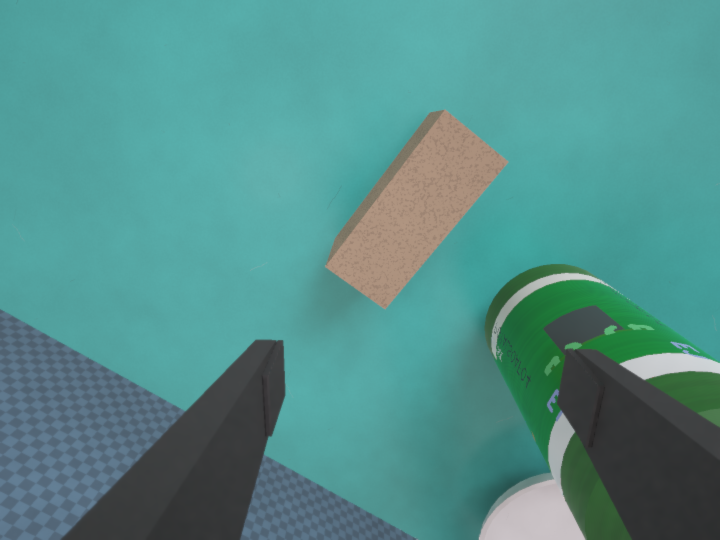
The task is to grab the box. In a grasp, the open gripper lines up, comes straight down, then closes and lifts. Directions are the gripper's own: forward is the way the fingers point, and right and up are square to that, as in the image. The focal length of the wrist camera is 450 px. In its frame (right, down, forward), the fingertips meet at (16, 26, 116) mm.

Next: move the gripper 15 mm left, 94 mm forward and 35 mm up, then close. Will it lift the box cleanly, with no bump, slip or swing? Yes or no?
No

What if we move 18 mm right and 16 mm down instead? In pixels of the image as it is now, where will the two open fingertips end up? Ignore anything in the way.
(352, 420) and (619, 429)

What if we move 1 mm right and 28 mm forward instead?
(305, 322) and (530, 329)

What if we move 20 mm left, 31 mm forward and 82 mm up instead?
(223, 36) and (488, 40)
